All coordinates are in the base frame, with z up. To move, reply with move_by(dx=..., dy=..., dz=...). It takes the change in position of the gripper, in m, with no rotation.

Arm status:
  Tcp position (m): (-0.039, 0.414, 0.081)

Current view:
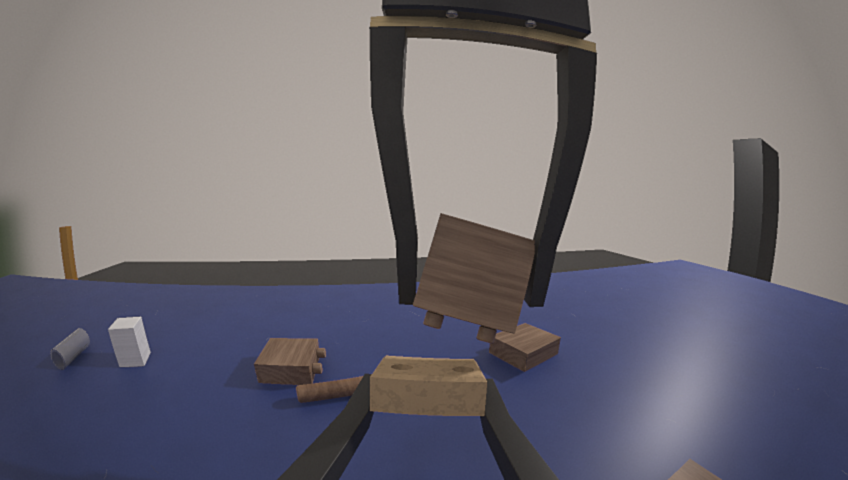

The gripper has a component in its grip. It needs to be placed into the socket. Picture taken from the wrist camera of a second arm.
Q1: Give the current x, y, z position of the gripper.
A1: (-0.039, 0.414, 0.081)
